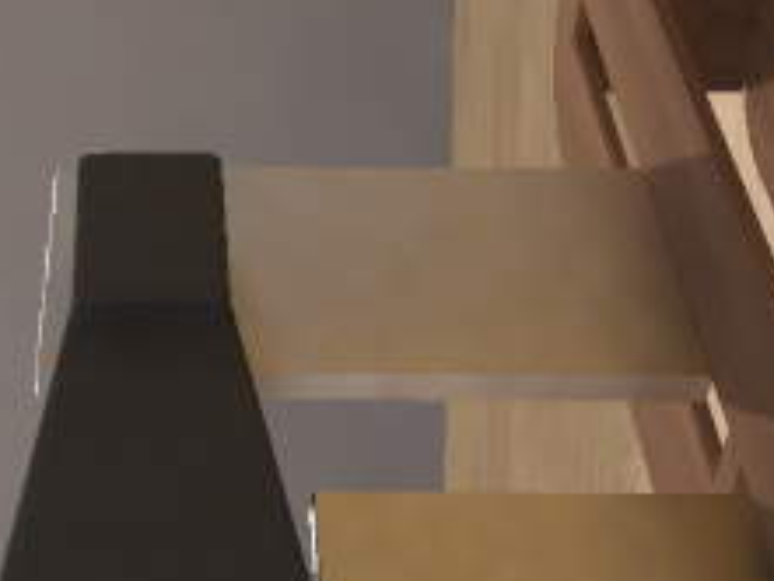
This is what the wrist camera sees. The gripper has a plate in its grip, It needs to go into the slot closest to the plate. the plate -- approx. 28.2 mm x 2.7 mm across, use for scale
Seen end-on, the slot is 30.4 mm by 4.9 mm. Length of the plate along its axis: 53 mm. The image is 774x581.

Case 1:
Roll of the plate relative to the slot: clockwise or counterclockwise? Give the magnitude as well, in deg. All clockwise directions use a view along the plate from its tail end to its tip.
0 deg
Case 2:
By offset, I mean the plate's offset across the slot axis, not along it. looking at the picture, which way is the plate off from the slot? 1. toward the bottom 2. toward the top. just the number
2
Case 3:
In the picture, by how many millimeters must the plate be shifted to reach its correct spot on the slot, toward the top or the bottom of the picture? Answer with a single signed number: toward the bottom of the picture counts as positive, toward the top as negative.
+4 mm
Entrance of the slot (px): (677, 325)
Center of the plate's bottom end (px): (673, 277)
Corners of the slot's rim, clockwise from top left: (646, 194), (726, 430), (713, 476), (637, 238)
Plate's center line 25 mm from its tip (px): (375, 275)
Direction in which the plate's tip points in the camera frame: [1.00, 0.01, -0.02]
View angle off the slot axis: 74 deg
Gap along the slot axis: 0.0 cm
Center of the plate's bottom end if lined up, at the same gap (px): (675, 325)
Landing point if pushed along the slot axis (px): (674, 277)
